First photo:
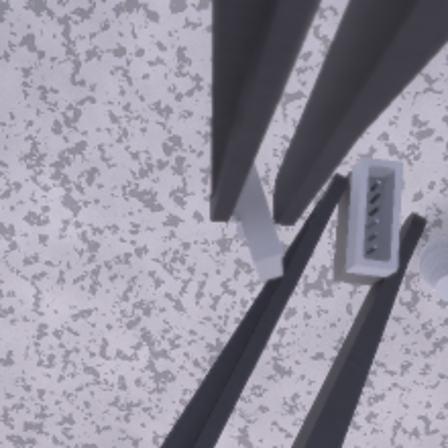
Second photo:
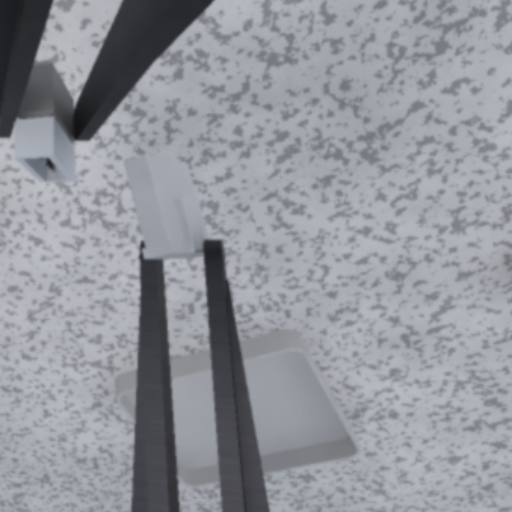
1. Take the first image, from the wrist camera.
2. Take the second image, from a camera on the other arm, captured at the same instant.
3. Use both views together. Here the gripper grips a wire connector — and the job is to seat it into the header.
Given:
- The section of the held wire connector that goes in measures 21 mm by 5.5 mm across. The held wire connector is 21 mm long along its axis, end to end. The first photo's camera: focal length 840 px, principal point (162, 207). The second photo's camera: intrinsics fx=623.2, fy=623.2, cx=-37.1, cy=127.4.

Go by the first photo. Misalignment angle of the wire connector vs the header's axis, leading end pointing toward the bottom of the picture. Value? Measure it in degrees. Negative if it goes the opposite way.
4
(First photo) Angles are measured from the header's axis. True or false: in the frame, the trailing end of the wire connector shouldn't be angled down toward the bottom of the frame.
False
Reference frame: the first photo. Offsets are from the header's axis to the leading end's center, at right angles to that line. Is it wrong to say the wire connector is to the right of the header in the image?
Yes
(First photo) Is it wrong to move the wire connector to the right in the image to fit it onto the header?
No
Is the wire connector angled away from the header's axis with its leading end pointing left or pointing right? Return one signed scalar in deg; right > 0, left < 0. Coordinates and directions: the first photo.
10
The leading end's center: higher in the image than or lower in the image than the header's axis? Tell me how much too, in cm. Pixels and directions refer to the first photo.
0.5 cm lower
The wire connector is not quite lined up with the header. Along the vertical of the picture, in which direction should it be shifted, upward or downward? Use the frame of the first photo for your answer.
Upward
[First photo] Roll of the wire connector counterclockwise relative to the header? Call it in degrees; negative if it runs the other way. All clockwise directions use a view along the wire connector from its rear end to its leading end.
22
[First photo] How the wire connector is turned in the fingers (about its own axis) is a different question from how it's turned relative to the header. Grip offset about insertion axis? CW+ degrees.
-17°
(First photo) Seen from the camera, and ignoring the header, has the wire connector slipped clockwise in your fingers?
No
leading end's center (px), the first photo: (257, 233)
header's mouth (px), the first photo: (379, 212)
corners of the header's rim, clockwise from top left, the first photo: (368, 164), (395, 168), (390, 262), (362, 258)
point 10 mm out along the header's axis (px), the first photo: (392, 201)
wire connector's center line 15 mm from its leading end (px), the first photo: (253, 212)
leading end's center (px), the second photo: (156, 161)
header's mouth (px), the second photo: (46, 170)
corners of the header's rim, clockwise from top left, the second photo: (22, 159), (48, 157), (68, 180), (45, 181)
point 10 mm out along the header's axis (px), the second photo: (46, 210)
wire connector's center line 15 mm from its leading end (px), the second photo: (175, 229)
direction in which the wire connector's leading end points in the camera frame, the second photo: [-0.15, -0.93, 0.33]
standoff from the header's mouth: 0.2 cm
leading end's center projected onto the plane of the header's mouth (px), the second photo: (156, 153)
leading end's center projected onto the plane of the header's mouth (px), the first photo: (256, 235)
